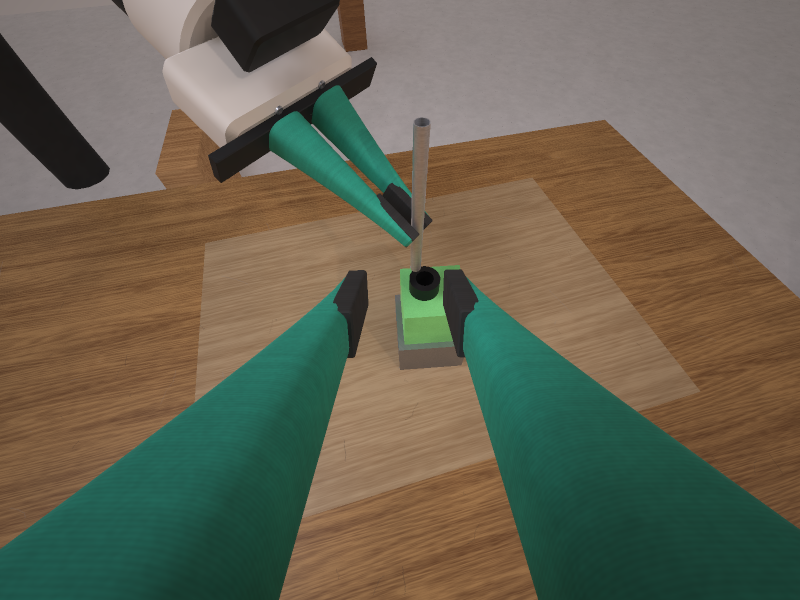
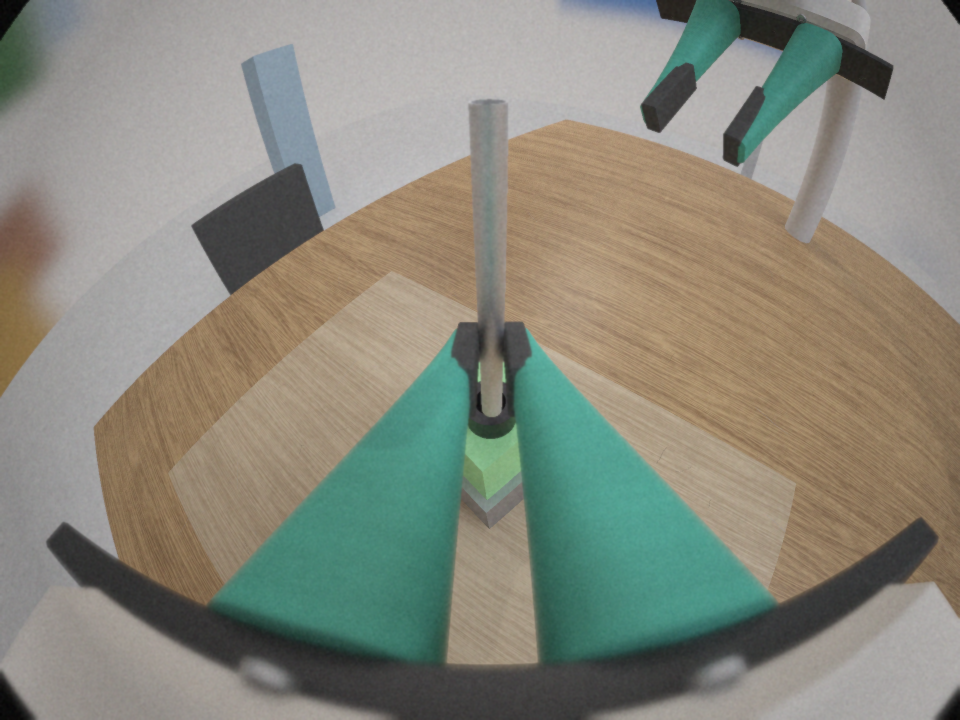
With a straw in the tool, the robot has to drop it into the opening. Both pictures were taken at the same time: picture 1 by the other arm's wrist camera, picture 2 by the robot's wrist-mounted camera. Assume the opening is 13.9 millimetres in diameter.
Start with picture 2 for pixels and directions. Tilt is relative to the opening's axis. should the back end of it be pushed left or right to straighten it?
left
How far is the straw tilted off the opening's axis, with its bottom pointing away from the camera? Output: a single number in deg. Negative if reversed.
-1
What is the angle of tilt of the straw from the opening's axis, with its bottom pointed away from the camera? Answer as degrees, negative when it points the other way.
-1
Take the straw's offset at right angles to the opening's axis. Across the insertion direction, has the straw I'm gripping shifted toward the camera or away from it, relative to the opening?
It has shifted toward the camera.
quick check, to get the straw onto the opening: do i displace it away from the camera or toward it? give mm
away from the camera, 8.4 mm
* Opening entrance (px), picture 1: (424, 278)
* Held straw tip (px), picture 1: (415, 267)
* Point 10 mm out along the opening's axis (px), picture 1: (425, 270)
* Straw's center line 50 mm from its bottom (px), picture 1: (417, 219)
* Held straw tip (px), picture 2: (491, 408)
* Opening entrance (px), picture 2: (490, 401)
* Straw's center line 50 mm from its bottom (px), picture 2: (491, 318)
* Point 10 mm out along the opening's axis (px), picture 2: (489, 388)
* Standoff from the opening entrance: 7.8 mm
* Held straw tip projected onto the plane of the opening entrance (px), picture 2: (492, 417)
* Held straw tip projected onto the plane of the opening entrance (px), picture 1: (415, 273)
